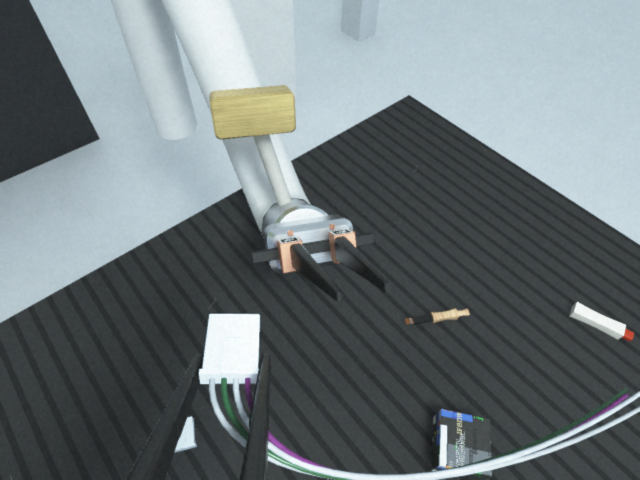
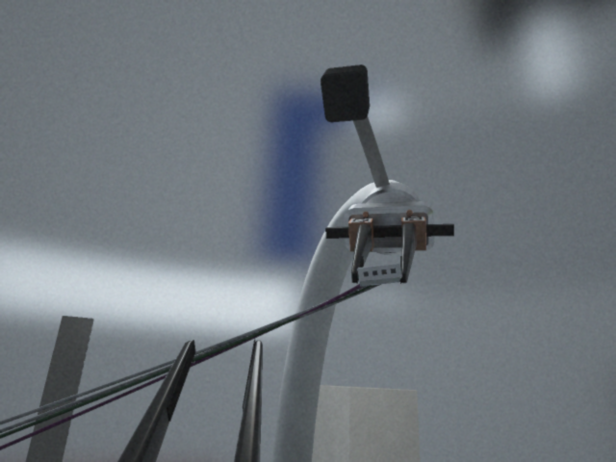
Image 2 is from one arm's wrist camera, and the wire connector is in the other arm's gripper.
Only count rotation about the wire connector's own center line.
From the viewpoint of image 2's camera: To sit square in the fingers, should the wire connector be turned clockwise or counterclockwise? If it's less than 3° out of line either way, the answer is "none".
clockwise

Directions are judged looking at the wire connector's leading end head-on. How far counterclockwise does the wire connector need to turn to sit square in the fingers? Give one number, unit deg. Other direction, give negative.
-6.9

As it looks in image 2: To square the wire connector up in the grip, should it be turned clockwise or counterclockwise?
clockwise

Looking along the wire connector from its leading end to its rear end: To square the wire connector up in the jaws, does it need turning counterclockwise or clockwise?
clockwise
